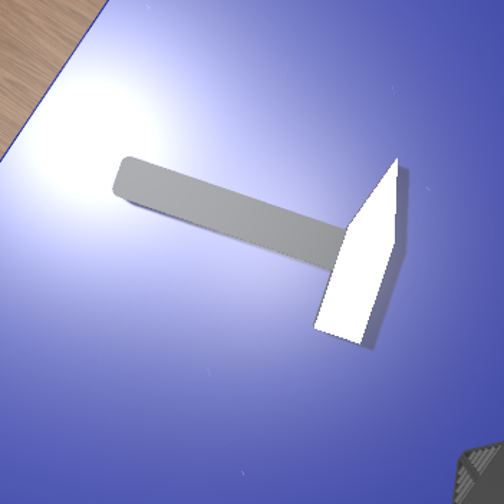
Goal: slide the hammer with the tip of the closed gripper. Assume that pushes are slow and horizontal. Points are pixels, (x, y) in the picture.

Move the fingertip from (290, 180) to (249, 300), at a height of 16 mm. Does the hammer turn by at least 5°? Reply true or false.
true
